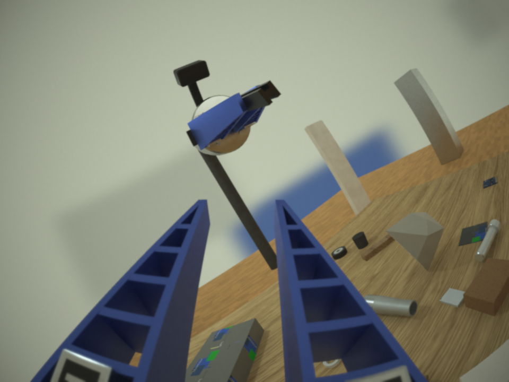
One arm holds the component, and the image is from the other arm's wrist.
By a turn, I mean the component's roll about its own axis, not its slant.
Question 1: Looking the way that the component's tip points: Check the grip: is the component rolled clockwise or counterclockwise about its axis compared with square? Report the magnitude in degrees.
18.7° clockwise
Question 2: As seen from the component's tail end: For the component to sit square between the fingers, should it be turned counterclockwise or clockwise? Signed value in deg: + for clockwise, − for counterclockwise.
-18.7
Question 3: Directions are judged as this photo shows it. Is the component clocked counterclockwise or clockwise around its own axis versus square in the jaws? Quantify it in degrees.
18.7° counterclockwise
